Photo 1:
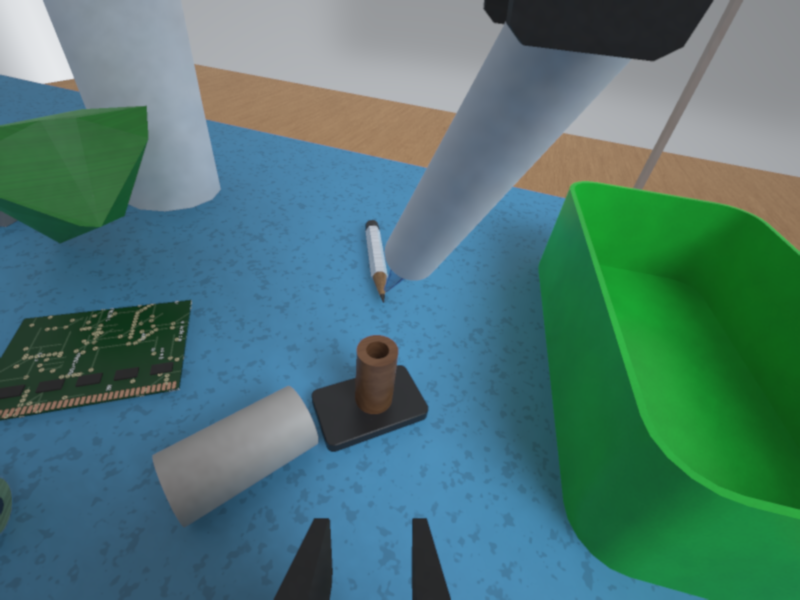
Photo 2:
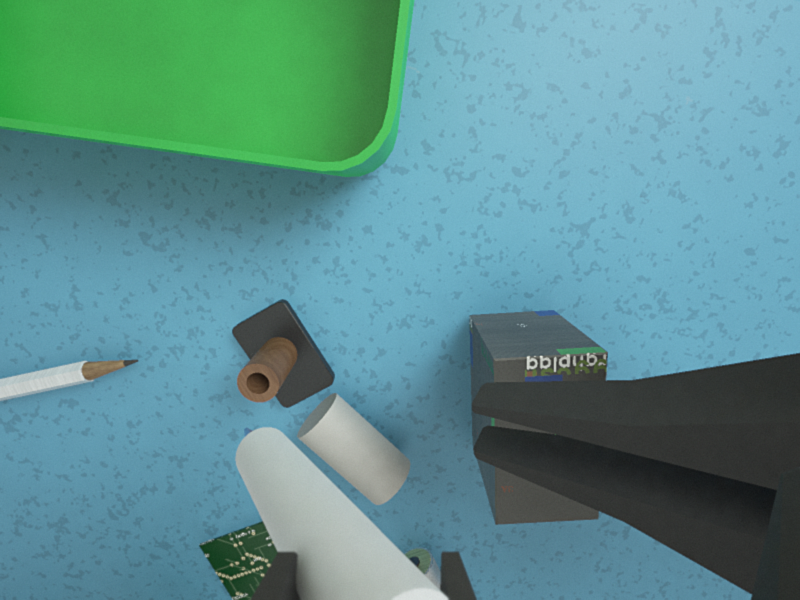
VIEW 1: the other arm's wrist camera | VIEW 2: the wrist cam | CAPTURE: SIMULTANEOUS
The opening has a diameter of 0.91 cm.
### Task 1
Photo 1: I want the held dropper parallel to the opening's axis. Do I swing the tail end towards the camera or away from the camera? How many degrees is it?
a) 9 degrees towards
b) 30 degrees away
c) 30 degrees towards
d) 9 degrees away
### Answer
b

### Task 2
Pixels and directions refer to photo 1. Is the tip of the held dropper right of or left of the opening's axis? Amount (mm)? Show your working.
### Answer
Tip at (386, 289), opening at (377, 350)
Gap along the axis ≈ 37.2 mm
Pushed straight in, it lands at (379, 367)
Its miss has a component of 3.1 px right
Scale that way ≈ 2.63 px/mm
Offset = 3.1 / 2.63 = 1.2 mm
=> 1.2 mm right

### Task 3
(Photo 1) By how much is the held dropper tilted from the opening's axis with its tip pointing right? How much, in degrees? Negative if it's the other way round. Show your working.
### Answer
Tip at (386, 289)
50 mm back along its center line: (449, 201)
If it were straight, that would be at (402, 116)
The difference has a component of 49.4 px right
At about 4.83 px/mm, that's 49.4 / 4.83 = 10.2 mm
Its tail end leans asin(10.2 / 50) = 12° that way, so its tip points left
=> -12

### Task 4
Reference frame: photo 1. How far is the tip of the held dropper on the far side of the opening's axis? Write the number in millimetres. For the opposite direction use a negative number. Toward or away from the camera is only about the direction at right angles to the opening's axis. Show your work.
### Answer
Photo 1: tip at (386, 289), opening at (377, 350)
Photo 2: tip at (246, 430), opening at (257, 383)
Let g be the gap along the axis, d the offset away from photo 1's camera, and s the offset to the right in photo 1
s ≈ 1.2 mm
In photo 1 it looks 18.7 mm out along the axis: 0.67 g + 0.74 d = 18.7
In photo 2 it looks 5.6 mm across the axis (right is positive): -0.76 d - 0.65 s = 5.6
Solving: g = 37.2 mm, d = -8.4 mm
=> -8.4
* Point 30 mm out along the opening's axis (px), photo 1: (382, 290)
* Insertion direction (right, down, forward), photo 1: [-0.09, 0.76, 0.65]
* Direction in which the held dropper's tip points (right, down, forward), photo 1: [-0.27, 0.31, 0.91]
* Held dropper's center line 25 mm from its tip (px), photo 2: (263, 453)
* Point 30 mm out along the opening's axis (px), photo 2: (228, 422)
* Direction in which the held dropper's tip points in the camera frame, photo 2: [-0.48, 0.02, 0.88]
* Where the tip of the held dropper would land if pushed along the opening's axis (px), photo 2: (279, 379)
